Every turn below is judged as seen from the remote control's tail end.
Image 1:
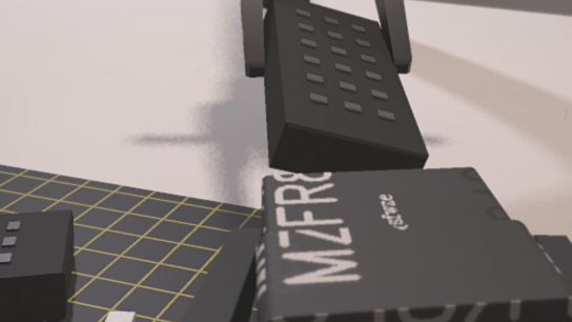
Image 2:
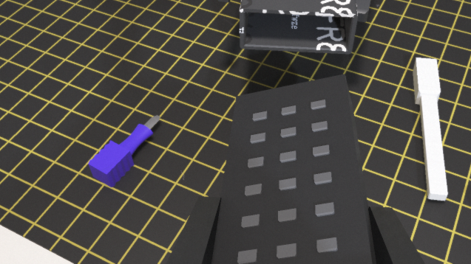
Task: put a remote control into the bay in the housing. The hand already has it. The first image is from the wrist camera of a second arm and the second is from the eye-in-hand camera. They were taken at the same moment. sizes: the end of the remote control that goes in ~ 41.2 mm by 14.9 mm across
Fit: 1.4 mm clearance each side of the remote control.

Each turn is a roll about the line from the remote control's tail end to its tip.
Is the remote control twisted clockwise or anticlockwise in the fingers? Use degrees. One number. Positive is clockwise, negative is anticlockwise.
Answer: -17

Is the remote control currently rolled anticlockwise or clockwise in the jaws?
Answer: anticlockwise
